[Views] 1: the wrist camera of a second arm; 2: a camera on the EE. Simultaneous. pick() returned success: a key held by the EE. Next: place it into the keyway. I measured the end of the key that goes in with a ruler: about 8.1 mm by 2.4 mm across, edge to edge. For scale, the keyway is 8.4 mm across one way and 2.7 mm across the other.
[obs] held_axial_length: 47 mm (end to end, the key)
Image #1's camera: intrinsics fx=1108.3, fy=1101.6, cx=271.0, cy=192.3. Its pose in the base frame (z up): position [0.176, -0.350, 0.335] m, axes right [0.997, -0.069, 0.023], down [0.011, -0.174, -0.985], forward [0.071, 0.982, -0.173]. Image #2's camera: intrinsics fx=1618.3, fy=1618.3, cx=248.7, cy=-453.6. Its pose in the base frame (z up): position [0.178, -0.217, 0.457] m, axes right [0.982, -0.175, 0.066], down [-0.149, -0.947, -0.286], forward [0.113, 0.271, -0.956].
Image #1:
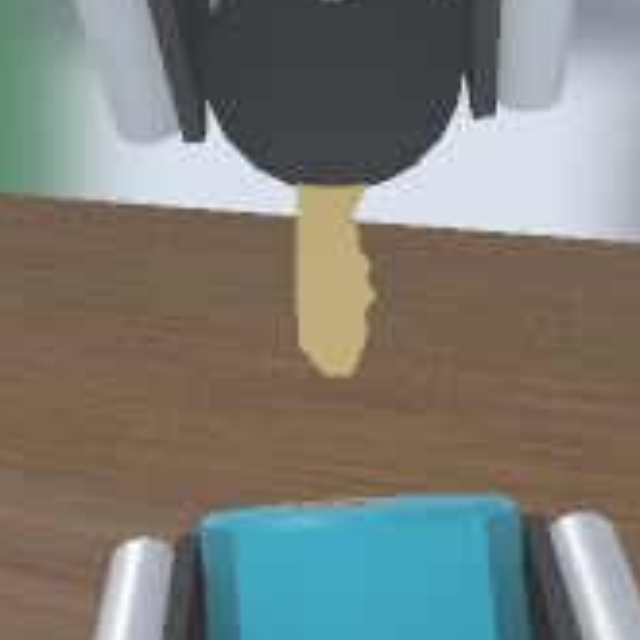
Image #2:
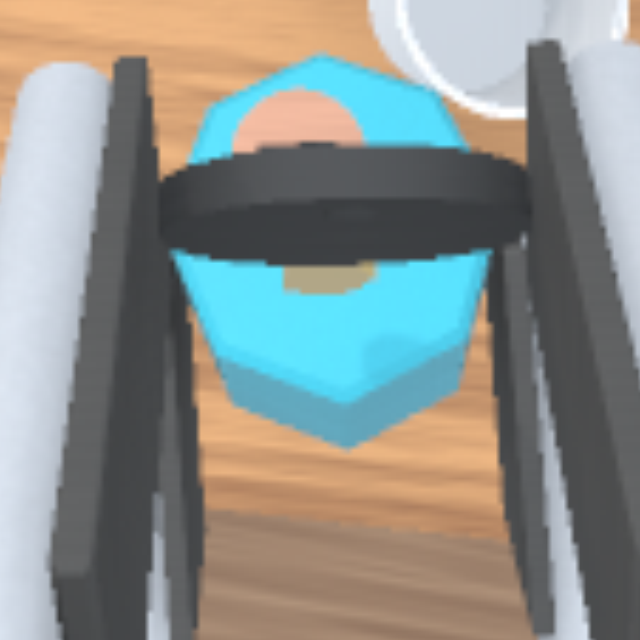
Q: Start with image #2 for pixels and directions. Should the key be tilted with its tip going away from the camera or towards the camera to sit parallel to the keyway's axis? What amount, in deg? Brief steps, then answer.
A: If it were straight, the key would be seen about 15° from end-on
It's seen about 9° from end-on
Its tail end leans 15 - 9 = 6° towards the camera, so its tip points away from the camera
Answer: 6° towards

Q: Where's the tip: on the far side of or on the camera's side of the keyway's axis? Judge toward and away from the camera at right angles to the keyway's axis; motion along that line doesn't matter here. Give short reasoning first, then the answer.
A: Image #2: tip at (326, 280), keyway at (298, 156)
Image #1: tip at (338, 374), keyway at (331, 503)
Let g be the gap along the axis, d the offset away from image #2's camera, and s the offset to the right in image #2
s ≈ 1.5 mm
In image #2 it looks -10.8 mm out along the axis: 0.32 g + 0.95 d - 0.01 s = -10.8
In image #1 it looks 12.8 mm out along the axis: 1.0 g + 0.05 d = 12.8
Solving: g = 13.6 mm, d = -15.9 mm
Answer: Camera's side

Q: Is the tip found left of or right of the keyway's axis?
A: Right

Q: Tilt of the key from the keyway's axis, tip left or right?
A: Left
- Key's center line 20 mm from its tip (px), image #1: (335, 182)
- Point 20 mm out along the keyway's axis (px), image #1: (318, 329)
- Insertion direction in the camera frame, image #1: [0.06, 0.97, -0.22]
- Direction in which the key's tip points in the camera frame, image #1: [0.01, 0.99, -0.11]
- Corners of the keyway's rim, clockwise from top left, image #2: (257, 145), (337, 140), (339, 166), (258, 171)
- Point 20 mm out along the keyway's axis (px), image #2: (290, 84)
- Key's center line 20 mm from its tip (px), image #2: (336, 241)
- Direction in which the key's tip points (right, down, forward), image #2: [0.00, 0.54, 0.84]
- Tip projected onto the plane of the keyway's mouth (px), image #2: (330, 318)
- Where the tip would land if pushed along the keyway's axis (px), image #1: (349, 511)
